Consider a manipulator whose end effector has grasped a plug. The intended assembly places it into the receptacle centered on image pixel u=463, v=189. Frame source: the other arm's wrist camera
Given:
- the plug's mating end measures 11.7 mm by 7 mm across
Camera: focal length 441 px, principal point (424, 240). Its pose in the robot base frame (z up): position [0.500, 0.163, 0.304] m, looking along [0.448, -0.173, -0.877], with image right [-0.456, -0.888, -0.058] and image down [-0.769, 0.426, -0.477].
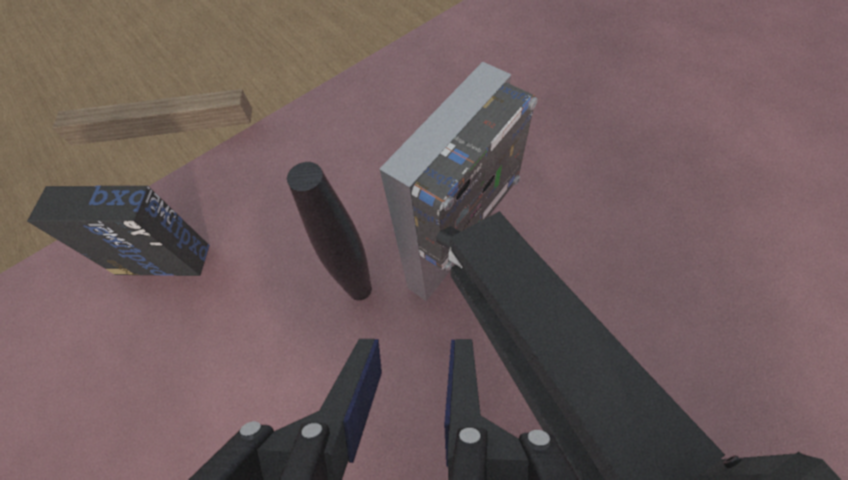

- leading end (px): (444, 234)
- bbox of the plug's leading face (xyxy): [435, 226, 452, 243]
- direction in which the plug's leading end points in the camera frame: [-0.73, -0.43, 0.53]
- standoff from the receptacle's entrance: 5.4 mm
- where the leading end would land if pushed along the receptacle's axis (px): (434, 228)
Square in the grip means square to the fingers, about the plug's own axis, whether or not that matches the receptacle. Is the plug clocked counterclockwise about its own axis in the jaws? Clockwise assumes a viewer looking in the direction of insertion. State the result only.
no
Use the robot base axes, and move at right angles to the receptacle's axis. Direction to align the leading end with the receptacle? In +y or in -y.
-y
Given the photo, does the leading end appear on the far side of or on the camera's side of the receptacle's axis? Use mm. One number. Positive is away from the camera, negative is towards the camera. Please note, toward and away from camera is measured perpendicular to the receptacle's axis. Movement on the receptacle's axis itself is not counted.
-6.6
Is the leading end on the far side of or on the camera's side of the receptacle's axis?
camera's side
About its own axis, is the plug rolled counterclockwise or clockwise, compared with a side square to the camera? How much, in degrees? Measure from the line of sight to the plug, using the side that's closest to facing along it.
35 degrees counterclockwise
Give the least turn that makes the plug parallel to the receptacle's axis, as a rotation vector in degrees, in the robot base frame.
[6, -12, 3]
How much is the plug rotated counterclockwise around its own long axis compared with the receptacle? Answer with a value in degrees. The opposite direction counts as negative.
-30
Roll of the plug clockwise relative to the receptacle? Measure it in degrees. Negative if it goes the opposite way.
+30
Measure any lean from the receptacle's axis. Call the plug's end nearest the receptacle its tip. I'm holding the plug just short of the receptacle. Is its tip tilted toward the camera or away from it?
Away from the camera.
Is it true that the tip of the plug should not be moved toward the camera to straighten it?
No
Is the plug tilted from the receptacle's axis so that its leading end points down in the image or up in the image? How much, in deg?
3 degrees down
